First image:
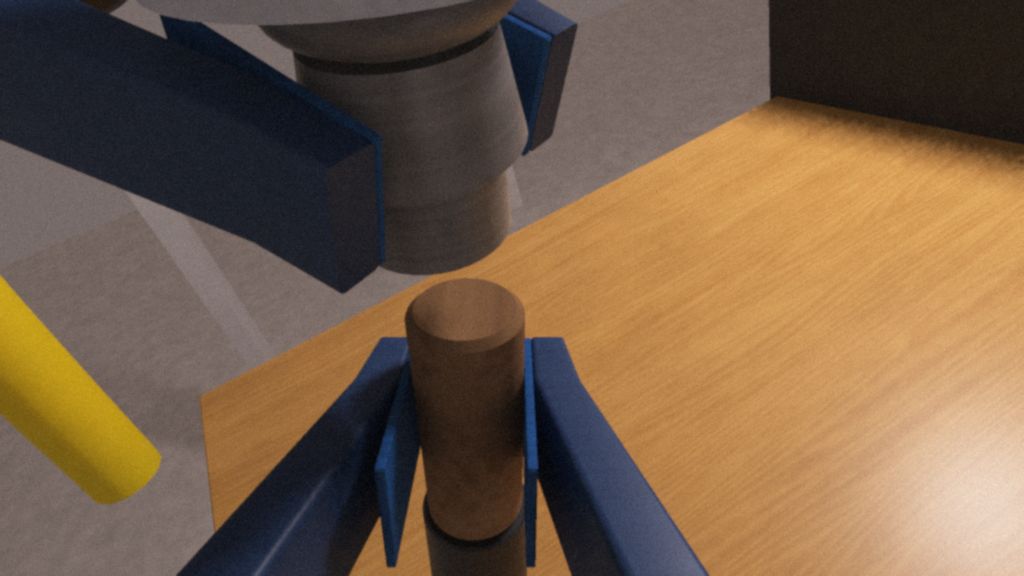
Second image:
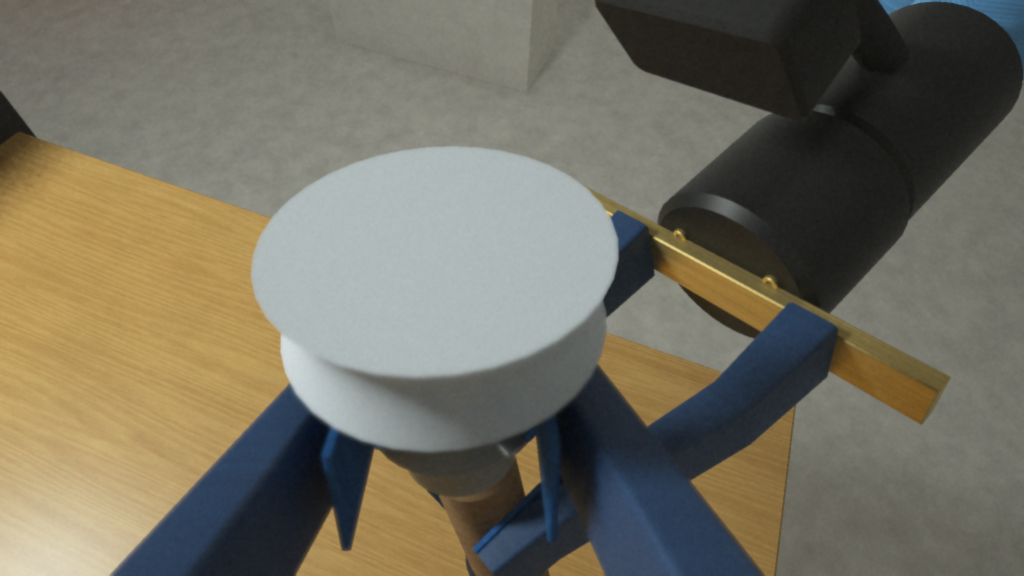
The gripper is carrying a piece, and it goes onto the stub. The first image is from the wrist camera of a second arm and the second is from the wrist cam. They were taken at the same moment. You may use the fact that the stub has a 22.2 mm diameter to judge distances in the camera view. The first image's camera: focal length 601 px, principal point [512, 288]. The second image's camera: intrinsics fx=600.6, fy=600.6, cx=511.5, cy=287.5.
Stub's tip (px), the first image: [464, 307]
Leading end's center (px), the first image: [435, 227]
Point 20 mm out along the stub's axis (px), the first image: [459, 209]
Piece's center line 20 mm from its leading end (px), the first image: [414, 119]
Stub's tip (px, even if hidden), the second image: [471, 457]
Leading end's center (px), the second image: [460, 444]
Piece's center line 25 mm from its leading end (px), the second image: [452, 375]
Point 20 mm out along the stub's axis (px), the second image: [455, 412]
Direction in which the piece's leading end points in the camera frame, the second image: [0.00, 0.73, 0.68]
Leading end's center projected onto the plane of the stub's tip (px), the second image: [471, 477]
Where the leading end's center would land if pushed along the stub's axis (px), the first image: [441, 297]
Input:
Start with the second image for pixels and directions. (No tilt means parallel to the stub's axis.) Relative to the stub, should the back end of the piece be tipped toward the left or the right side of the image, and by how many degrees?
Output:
Toward the left side, 7.6 degrees
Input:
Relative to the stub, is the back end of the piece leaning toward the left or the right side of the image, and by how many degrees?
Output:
Toward the right side, 7.6 degrees
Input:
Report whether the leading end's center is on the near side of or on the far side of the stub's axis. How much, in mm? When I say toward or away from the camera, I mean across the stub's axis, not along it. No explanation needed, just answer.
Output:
5.4 mm to the near side
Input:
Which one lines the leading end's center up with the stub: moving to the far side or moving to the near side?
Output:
Far side
